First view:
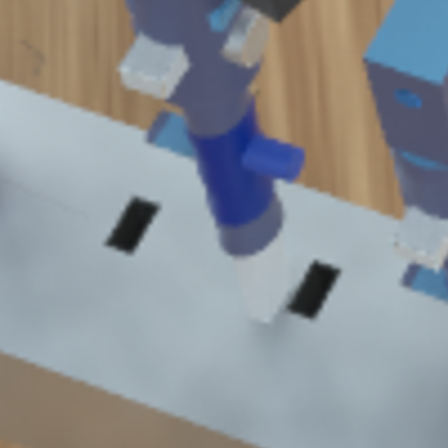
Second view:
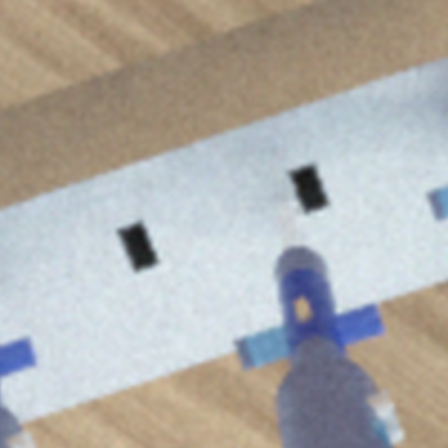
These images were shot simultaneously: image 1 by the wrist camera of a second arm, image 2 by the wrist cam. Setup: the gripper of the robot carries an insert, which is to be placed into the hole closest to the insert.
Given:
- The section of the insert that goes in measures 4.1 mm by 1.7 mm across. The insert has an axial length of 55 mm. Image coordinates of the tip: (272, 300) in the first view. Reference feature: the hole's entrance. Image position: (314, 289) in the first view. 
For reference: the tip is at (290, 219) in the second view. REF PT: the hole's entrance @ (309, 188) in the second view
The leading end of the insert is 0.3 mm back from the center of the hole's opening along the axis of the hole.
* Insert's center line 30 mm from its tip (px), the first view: (207, 68)
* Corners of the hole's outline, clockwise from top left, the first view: (314, 261), (339, 270), (313, 318), (288, 309)
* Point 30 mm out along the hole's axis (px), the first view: (247, 80)
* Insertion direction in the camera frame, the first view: [0.04, 0.52, 0.85]
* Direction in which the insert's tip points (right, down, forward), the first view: [0.04, 0.58, 0.81]
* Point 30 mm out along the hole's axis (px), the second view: (361, 379)
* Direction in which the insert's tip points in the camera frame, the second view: [-0.09, -0.45, 0.89]
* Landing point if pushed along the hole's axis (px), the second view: (290, 217)
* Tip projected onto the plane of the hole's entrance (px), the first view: (272, 302)

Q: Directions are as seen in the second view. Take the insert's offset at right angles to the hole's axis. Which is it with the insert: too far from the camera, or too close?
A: Too far from the camera, 2.4 mm.

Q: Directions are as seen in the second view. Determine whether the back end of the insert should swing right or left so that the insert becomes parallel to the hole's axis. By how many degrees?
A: Right, 1 degree

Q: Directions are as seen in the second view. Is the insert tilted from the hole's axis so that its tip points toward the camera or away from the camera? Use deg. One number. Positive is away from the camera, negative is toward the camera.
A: 4

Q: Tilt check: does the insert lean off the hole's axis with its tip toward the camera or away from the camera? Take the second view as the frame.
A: Away
